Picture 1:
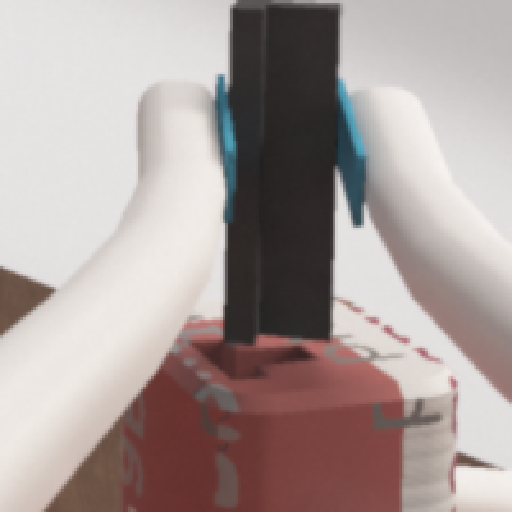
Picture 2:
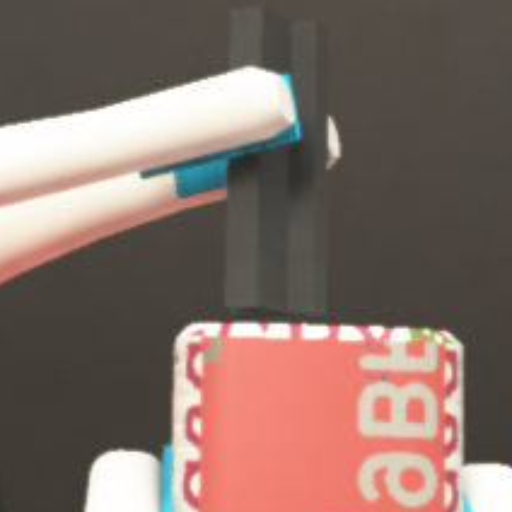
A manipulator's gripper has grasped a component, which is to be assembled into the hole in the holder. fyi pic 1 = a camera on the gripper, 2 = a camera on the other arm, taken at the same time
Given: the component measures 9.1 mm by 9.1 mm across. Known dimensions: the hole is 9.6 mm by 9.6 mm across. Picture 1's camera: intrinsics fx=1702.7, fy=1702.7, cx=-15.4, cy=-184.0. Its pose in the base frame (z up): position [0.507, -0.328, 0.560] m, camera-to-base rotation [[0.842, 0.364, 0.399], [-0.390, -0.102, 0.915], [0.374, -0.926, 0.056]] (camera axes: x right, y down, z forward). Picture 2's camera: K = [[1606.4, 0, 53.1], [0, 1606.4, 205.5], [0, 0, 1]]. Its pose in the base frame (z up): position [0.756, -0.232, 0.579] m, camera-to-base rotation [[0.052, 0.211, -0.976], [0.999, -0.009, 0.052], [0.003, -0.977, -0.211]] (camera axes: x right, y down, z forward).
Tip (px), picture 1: [279, 330]
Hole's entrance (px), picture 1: [259, 355]
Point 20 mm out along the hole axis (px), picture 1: [265, 135]
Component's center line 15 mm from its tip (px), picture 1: [283, 164]
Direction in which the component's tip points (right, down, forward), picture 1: [-0.02, 1.00, 0.04]
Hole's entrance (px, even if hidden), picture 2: [275, 339]
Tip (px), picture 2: [263, 311]
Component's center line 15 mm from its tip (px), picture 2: [265, 160]
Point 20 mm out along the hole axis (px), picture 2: [278, 140]
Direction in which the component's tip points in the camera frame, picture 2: [-0.04, 0.99, -0.16]
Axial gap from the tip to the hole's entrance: 2.6 mm
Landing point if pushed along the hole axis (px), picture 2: [262, 338]
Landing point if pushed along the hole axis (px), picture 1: [279, 359]
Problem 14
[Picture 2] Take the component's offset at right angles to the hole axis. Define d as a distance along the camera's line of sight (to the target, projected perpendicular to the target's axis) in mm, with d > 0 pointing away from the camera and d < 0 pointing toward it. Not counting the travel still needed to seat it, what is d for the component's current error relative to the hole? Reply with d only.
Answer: -1.3
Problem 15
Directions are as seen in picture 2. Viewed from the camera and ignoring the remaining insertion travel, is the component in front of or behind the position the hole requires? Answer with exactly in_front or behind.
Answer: in_front
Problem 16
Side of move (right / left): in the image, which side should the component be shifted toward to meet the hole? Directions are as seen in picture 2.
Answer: Right
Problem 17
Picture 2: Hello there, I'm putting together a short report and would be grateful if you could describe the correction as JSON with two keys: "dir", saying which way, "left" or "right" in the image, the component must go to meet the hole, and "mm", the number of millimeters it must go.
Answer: {"dir": "right", "mm": 1.2}
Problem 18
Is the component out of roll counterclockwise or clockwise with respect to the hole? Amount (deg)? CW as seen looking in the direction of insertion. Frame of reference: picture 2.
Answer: 31° clockwise
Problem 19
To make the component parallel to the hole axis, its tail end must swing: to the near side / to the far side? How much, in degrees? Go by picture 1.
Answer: 0°
